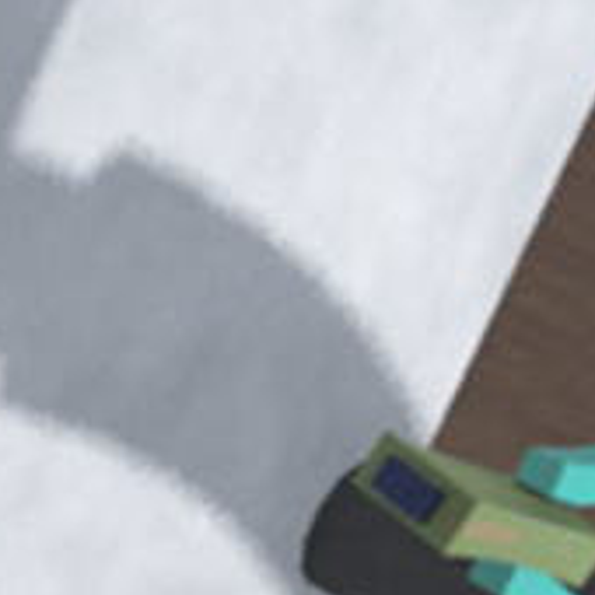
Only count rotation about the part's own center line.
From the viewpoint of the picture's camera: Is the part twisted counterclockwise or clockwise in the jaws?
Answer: clockwise
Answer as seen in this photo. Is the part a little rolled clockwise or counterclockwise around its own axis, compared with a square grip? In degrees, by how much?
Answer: 9.3 degrees clockwise
